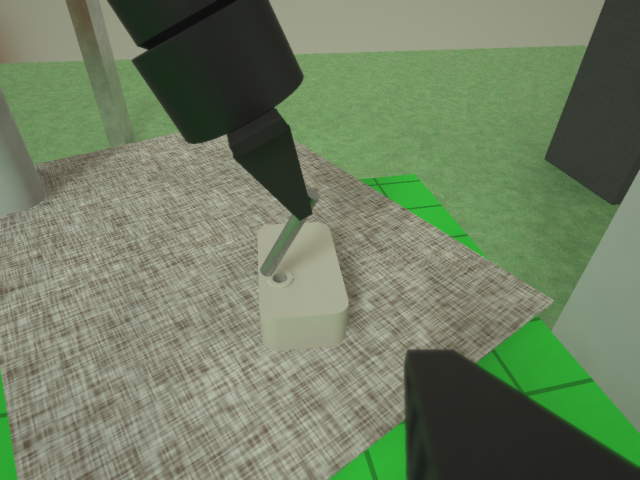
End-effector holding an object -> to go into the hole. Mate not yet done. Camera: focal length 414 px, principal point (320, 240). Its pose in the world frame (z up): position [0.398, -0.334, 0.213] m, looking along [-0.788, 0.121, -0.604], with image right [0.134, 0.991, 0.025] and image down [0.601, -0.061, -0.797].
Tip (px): (266, 271)
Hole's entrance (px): (279, 277)
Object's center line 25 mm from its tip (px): (282, 244)
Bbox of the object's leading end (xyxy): [260, 266, 272, 276]
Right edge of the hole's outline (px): (287, 276)
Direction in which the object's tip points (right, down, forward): [-0.45, 0.66, 0.61]
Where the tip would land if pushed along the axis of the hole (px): (267, 286)
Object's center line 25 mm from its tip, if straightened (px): (264, 238)

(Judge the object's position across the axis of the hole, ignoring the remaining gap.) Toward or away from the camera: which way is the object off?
Toward the camera

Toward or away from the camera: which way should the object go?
Away from the camera

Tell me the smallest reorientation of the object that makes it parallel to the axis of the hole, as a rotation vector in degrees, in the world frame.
[24, -8, 0]

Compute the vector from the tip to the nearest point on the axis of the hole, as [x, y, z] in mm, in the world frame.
[-7.9, 8.3, 0.0]

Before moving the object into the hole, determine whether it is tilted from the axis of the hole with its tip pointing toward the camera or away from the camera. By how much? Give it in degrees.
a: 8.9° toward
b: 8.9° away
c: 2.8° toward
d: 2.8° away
b

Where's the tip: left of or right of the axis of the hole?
Left

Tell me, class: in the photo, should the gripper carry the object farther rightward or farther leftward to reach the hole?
It should carry it farther rightward.

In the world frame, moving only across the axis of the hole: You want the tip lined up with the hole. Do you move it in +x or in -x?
-x

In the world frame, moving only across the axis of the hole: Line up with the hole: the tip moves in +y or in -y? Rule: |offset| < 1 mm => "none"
+y

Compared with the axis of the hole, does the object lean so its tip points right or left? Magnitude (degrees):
Left, 24.1°

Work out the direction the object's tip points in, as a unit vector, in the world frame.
[-0.14, -0.41, -0.90]
